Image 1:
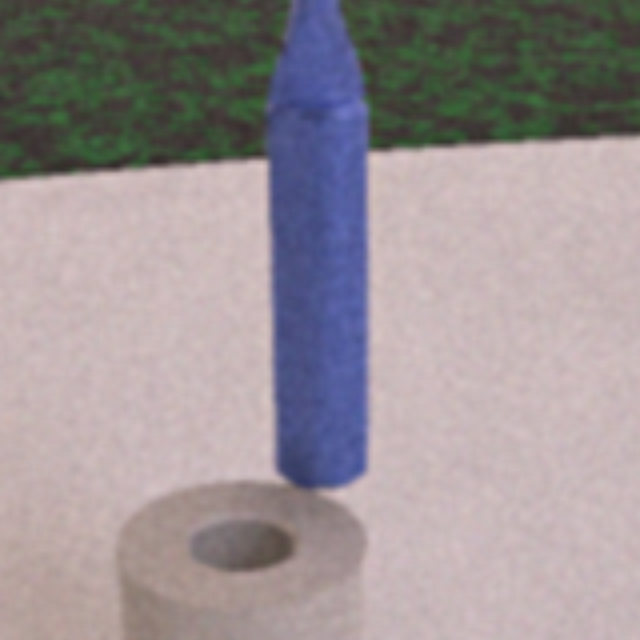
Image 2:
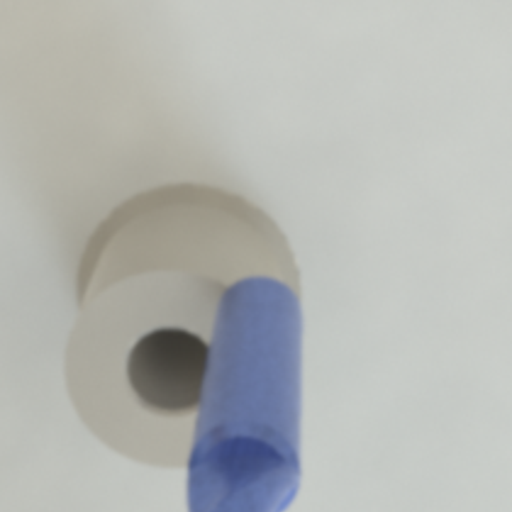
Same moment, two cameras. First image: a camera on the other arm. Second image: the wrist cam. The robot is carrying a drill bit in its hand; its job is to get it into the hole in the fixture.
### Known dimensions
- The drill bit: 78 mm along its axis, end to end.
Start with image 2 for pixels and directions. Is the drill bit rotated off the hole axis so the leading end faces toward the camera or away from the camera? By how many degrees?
3.0° away

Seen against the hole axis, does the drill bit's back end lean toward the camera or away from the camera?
Toward

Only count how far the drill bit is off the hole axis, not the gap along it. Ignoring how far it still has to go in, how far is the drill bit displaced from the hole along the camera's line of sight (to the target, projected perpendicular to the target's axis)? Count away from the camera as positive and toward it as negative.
-8.4 mm

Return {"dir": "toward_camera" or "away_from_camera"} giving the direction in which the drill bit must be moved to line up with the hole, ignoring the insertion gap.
{"dir": "away_from_camera"}
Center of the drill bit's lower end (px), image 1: (321, 474)
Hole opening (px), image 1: (241, 541)
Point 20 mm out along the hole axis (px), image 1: (237, 330)
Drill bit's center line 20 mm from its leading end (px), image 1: (319, 265)
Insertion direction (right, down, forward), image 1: [0.04, 0.88, 0.48]
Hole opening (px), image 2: (171, 371)
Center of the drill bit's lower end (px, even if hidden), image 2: (259, 314)
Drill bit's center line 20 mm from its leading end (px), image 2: (251, 397)
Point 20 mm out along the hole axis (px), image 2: (149, 471)
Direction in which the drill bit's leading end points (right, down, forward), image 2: [0.04, -0.22, 0.97]
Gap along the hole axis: 1.7 mm
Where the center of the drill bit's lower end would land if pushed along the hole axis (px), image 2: (260, 307)
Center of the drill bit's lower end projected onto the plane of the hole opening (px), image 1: (321, 490)
